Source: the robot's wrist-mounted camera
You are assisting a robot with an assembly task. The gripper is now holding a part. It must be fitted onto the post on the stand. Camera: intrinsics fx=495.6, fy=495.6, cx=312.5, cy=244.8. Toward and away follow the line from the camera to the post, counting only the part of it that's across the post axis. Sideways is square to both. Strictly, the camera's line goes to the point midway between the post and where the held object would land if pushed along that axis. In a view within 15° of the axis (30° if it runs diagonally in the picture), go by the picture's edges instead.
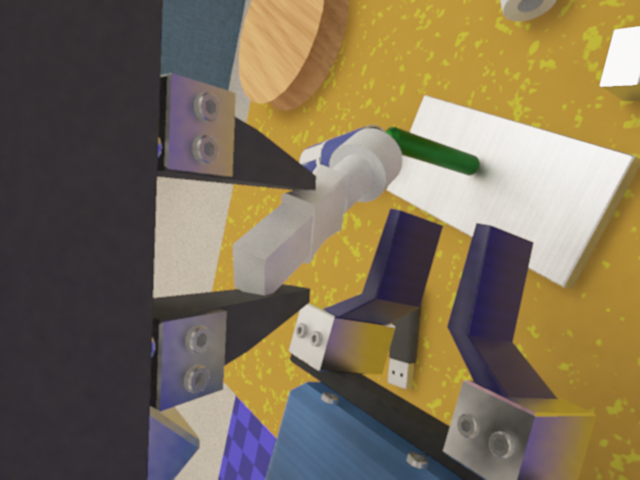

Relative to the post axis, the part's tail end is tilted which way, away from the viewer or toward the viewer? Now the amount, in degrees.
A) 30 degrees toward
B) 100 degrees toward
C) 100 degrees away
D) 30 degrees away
A
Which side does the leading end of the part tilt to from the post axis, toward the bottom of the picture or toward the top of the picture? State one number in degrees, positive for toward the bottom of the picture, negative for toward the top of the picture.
-29
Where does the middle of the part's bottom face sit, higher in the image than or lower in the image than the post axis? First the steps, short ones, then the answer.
Leading end at (374, 156), post at (386, 137)
Gap along the axis ≈ 9.5 mm
Pushed straight on, it lands at (394, 162)
Its miss has a component of 21.7 px toward the bottom of the picture
Scale that way ≈ 2.85 px/mm
Offset = 21.7 / 2.85 = 7.6 mm
Answer: lower
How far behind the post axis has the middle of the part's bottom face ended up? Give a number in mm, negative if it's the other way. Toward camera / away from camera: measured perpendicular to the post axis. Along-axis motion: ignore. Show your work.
Leading end at (374, 156), post at (386, 137)
Gap along the axis ≈ 9.5 mm
Pushed straight on, it lands at (394, 162)
Its miss has a component of 15.2 px toward the viewer
Scale that way ≈ 1.9 px/mm
Offset = 15.2 / 1.9 = 8.0 mm
Answer: -8.0
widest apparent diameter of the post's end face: 14 px
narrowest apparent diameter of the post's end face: 9 px
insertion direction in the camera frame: [0.80, 0.10, 0.60]
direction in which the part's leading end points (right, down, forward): [0.52, -0.52, 0.68]
